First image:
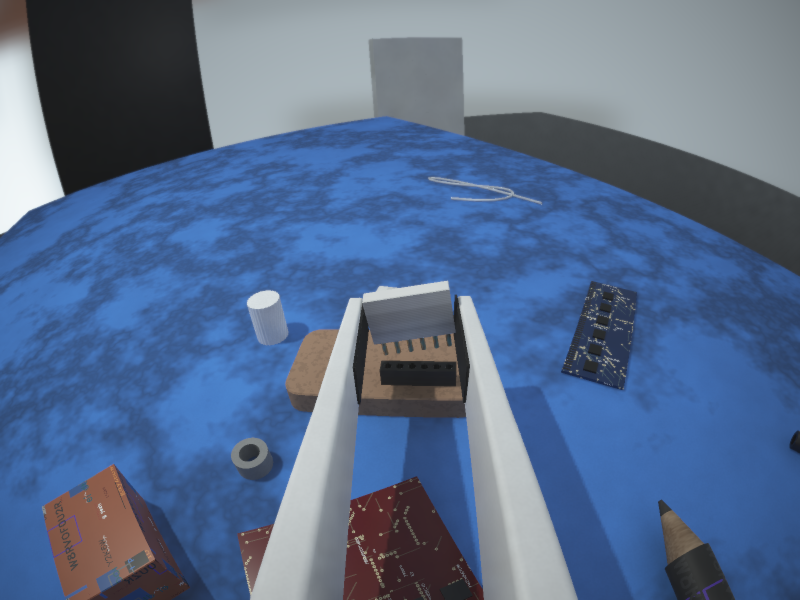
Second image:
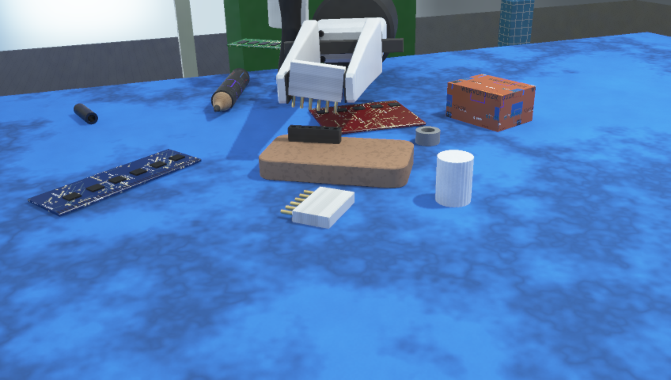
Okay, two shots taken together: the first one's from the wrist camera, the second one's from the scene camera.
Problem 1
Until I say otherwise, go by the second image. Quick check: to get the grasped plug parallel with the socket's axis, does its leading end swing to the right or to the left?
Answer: Right
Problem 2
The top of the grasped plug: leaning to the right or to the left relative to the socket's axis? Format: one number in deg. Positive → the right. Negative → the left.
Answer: 7
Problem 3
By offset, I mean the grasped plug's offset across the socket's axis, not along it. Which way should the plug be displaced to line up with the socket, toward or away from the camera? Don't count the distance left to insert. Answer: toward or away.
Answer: toward
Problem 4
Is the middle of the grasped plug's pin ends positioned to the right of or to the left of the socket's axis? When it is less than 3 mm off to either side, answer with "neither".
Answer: neither
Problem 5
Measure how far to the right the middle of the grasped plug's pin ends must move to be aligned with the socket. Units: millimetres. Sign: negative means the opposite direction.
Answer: 0
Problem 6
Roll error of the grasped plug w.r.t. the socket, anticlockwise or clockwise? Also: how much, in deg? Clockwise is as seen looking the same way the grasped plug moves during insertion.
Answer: 5° anticlockwise
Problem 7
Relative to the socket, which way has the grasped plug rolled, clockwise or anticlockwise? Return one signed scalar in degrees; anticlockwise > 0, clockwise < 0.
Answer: 5
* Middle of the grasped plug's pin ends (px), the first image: [417, 349]
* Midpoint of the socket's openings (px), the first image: [418, 366]
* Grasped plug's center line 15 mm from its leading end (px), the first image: [411, 319]
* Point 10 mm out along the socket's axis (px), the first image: [417, 347]
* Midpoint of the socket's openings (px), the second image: [314, 127]
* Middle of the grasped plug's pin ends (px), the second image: [314, 109]
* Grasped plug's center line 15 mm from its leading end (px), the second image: [316, 85]
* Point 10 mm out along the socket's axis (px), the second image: [313, 111]
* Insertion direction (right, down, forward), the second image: [0.02, 0.91, 0.41]
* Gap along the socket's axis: 10 mm
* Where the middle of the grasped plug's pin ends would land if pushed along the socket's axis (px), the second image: [314, 126]
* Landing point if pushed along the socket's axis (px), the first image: [418, 368]
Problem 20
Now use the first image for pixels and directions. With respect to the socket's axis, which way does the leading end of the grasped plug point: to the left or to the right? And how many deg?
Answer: 7° right
